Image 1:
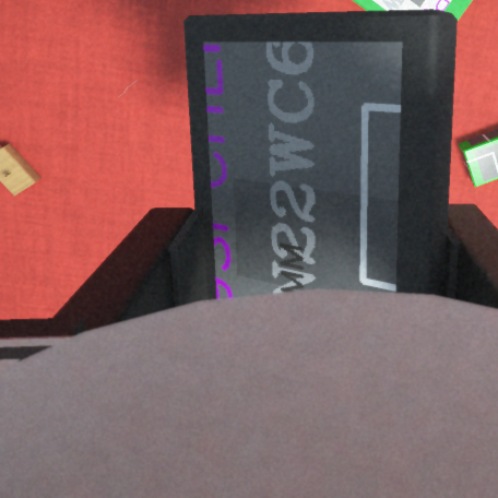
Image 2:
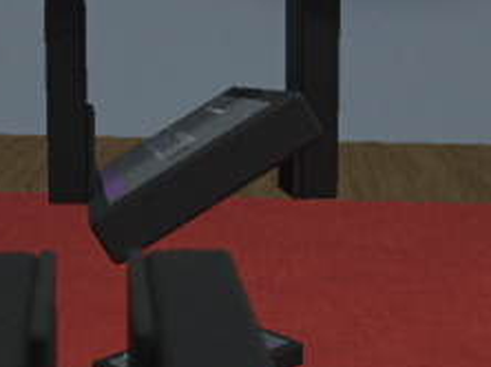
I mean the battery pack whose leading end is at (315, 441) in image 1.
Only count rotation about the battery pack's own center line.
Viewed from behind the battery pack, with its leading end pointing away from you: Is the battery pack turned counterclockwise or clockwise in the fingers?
clockwise
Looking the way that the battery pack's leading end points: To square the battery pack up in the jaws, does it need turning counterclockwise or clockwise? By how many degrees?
31° counterclockwise
